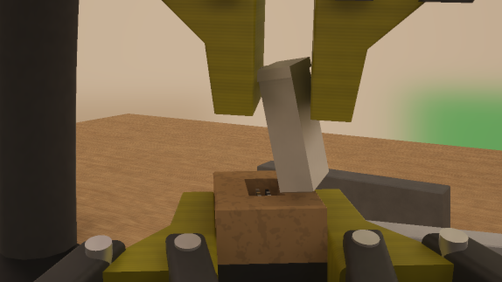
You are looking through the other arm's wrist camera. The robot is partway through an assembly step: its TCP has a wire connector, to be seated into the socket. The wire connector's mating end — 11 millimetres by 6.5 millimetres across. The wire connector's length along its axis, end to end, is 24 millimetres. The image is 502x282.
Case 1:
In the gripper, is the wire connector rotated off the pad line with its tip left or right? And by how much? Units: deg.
right, 13°

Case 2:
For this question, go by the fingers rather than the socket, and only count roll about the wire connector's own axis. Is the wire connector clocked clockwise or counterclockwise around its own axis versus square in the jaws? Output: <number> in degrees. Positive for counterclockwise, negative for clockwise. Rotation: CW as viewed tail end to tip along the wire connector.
-17

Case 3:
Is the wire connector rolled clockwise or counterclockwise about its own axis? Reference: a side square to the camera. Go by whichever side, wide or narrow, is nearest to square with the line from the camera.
clockwise

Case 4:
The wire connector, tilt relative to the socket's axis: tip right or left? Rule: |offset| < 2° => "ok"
right

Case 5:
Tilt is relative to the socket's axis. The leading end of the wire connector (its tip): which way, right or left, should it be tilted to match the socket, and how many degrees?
Left, 10°

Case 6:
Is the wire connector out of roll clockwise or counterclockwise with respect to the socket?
clockwise

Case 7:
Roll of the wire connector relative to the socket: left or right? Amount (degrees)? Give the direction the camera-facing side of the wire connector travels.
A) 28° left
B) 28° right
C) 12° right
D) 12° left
A

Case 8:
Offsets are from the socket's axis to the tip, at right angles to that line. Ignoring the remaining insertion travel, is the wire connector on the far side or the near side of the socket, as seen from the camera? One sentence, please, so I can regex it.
It is on the near side.

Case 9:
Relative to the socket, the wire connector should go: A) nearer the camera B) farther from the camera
B

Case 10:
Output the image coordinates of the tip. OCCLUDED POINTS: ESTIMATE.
[305, 183]

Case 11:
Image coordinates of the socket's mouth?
[263, 186]

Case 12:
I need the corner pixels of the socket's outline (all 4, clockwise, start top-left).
[244, 178], [277, 178], [285, 195], [249, 196]

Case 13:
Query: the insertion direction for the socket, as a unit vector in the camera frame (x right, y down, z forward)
[0.02, 1.00, 0.05]

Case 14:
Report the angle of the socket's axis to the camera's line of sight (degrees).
73°

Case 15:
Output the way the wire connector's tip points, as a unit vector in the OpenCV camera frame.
[0.19, 0.98, 0.05]

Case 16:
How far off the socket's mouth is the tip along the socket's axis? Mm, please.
2 mm

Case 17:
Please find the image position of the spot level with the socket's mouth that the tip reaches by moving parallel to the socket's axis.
[305, 195]

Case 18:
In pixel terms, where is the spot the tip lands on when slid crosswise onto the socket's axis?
[263, 174]
